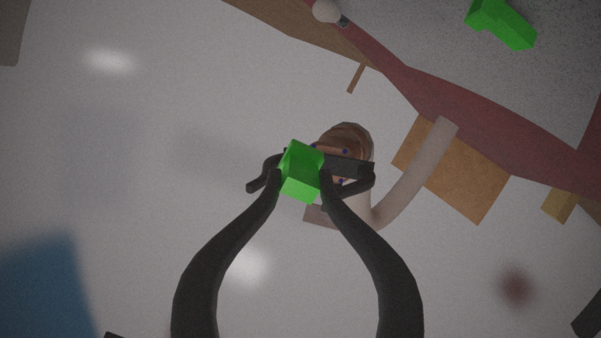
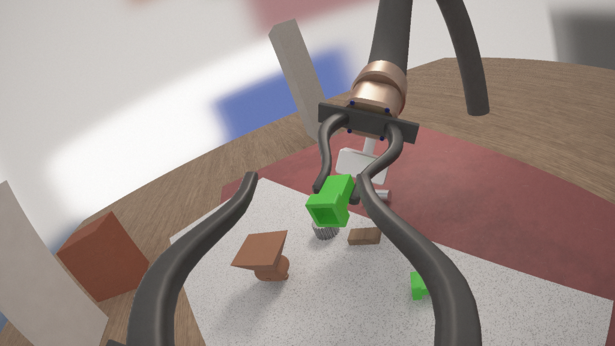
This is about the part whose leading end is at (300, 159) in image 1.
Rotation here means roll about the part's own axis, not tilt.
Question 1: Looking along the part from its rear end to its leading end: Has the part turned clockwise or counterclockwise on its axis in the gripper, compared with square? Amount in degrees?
clockwise, 25°

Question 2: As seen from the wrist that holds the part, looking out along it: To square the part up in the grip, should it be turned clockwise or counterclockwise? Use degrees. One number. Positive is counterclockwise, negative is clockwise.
25

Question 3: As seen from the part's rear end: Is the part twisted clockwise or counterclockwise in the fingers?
clockwise
